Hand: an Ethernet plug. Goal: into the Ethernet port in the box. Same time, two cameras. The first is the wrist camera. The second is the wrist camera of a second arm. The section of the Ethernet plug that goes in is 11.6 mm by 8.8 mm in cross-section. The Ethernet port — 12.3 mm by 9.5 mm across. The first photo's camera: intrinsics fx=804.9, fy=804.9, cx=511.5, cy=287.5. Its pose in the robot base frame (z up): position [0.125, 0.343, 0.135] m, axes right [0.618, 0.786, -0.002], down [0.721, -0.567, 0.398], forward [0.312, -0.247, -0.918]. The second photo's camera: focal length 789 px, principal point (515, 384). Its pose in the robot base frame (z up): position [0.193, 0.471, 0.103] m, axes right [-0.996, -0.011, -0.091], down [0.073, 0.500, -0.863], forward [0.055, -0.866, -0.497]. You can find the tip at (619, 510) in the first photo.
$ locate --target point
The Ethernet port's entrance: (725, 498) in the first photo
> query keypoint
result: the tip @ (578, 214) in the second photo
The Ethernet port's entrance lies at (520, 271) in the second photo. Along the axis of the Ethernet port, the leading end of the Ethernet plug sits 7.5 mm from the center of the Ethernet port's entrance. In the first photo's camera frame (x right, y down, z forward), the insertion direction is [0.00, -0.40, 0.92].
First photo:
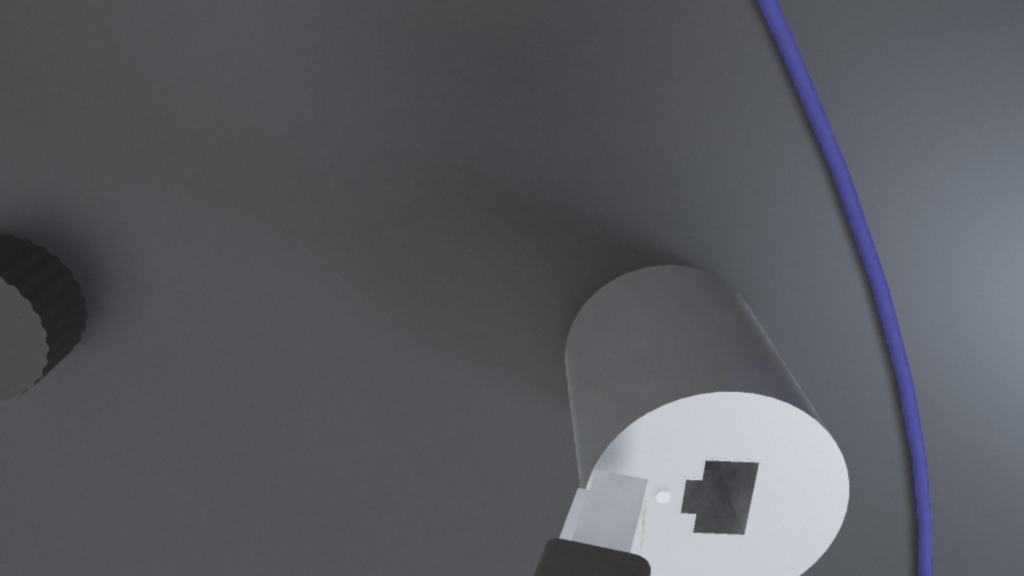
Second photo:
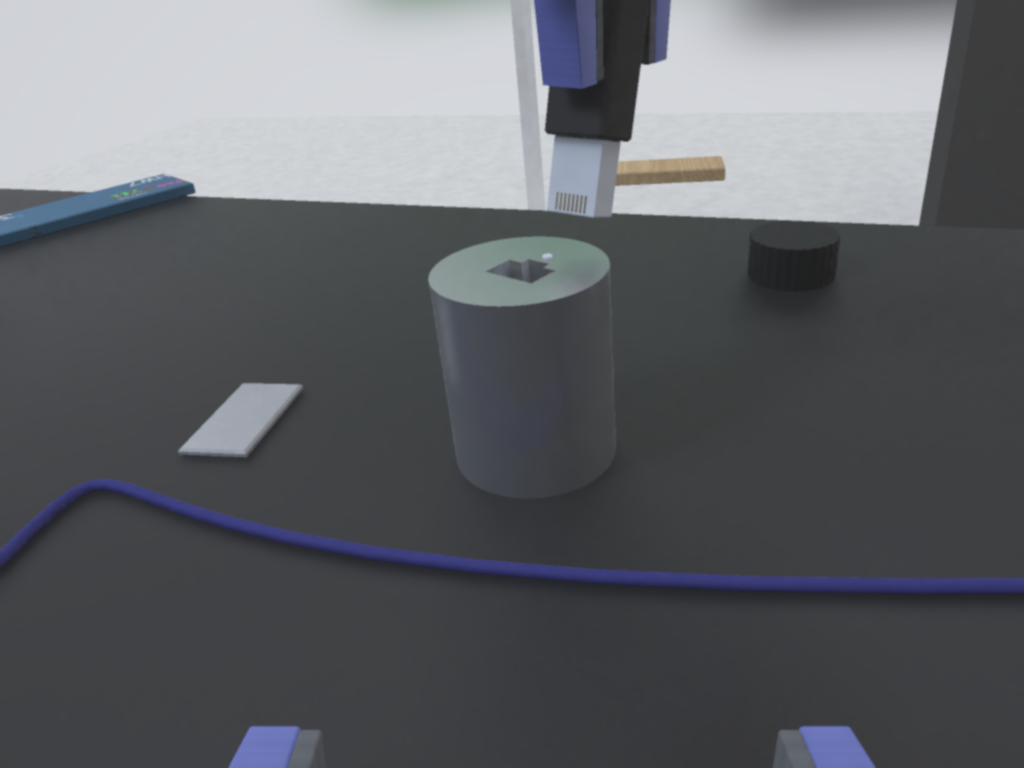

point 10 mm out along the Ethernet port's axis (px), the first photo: (744, 548)
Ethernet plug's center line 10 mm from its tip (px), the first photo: (604, 564)
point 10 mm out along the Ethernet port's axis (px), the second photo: (515, 223)
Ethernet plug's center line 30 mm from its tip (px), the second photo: (596, 57)
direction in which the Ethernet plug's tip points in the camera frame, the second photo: [-0.09, 0.95, 0.28]
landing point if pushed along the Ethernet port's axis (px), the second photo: (580, 248)
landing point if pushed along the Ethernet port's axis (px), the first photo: (613, 474)
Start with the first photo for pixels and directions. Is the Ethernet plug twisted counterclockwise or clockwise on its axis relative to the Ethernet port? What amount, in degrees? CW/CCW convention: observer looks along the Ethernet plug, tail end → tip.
counterclockwise, 3 deg
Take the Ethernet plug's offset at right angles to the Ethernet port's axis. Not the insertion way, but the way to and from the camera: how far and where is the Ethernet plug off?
8.4 mm too close to the camera
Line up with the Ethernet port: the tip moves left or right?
right
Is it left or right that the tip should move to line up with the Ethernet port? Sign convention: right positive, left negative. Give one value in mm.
13.8
